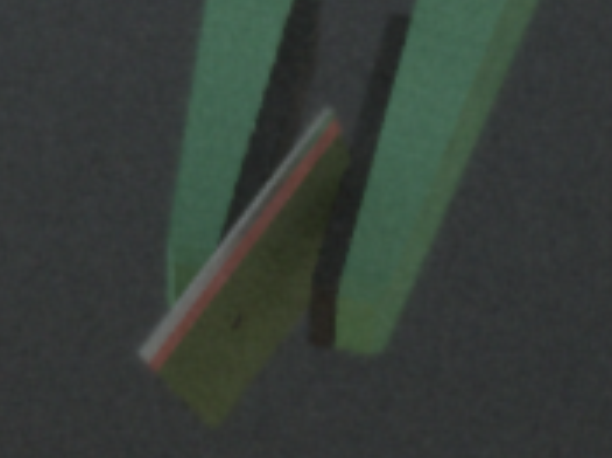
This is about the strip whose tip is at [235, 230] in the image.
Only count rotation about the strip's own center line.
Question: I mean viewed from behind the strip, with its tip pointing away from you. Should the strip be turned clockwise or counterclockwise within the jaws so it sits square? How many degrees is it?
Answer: 24 degrees clockwise

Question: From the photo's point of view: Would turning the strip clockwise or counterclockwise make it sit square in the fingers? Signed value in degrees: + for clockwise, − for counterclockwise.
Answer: -24

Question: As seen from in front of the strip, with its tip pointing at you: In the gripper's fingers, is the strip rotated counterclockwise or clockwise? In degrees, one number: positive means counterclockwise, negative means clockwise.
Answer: -24

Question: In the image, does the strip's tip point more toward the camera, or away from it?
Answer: Toward

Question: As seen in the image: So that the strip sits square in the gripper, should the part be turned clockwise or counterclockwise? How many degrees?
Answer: 24 degrees counterclockwise
